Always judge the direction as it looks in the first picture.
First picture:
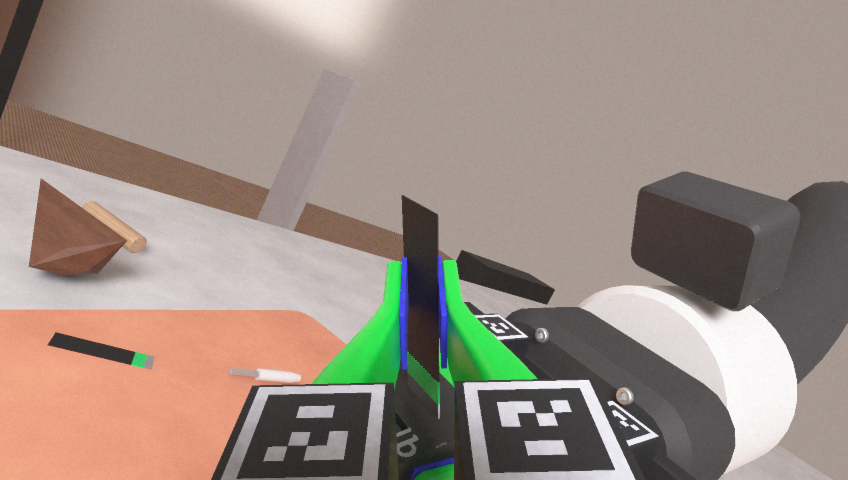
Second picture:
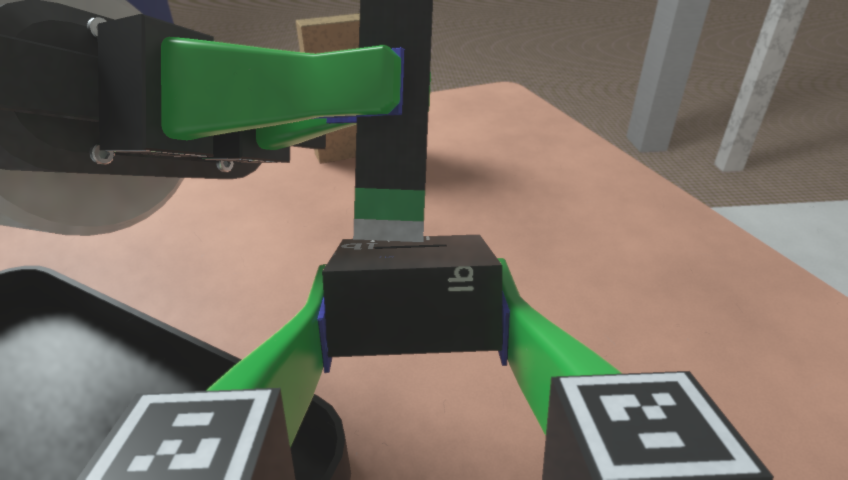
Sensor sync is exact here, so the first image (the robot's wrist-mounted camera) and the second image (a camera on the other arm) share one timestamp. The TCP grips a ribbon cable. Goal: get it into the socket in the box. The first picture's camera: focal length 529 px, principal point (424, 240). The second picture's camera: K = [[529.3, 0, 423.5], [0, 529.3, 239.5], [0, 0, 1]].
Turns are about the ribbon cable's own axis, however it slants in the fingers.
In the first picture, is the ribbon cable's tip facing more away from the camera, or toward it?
away
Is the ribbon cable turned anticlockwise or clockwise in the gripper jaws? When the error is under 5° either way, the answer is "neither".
anticlockwise
